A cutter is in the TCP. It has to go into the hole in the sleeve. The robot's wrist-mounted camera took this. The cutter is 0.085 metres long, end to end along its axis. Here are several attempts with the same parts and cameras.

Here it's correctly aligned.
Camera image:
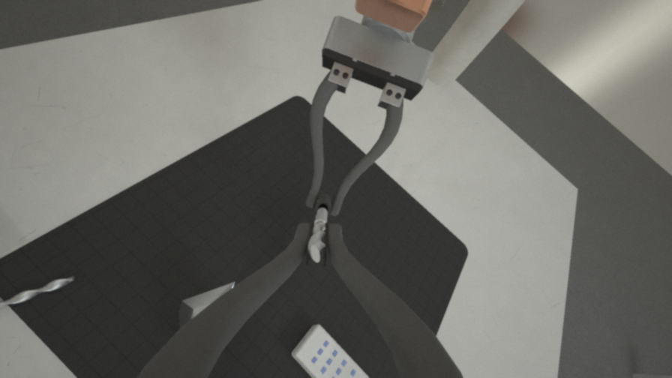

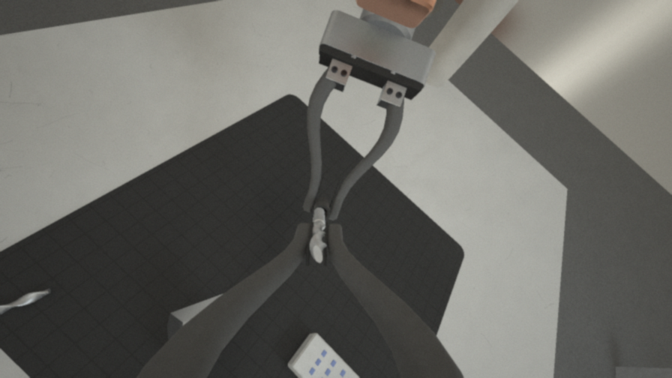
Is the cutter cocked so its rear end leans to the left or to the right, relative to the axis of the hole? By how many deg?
0°
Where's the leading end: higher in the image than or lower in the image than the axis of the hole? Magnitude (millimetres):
1.7 mm higher

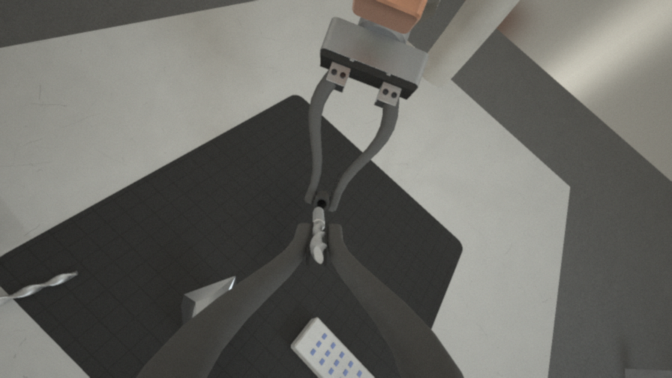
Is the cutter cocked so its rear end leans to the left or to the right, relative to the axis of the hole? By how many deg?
2° right
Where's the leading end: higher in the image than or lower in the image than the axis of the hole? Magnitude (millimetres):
1.6 mm lower

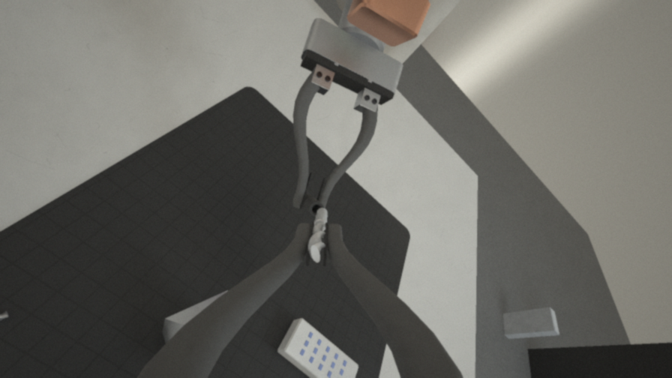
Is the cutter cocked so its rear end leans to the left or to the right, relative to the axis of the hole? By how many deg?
16° left
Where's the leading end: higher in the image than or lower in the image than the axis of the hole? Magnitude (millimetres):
3.4 mm higher
